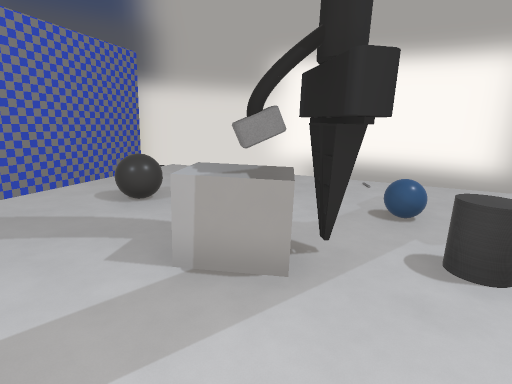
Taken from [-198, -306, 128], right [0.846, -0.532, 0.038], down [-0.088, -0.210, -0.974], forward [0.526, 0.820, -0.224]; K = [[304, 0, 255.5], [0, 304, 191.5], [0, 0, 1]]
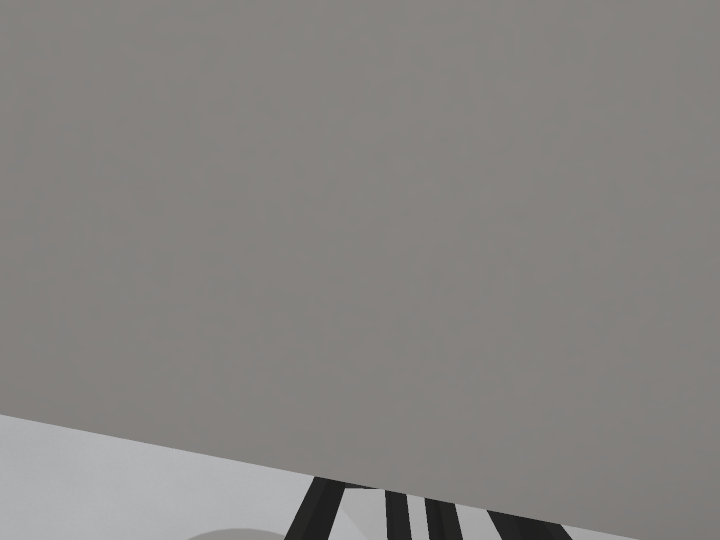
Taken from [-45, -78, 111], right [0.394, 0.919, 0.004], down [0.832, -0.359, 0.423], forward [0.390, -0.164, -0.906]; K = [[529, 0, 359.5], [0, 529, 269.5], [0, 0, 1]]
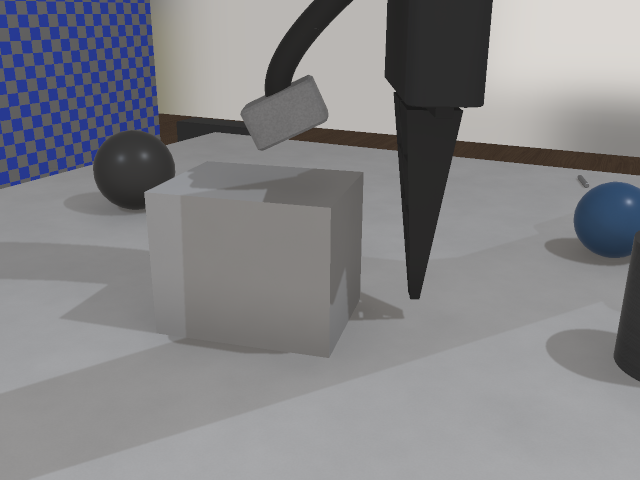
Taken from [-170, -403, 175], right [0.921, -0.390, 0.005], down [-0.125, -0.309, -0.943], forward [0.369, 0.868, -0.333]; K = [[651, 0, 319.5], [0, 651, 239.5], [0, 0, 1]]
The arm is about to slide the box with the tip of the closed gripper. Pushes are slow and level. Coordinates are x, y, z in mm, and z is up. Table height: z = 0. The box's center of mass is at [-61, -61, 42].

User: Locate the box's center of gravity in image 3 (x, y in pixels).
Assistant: [262, 250]
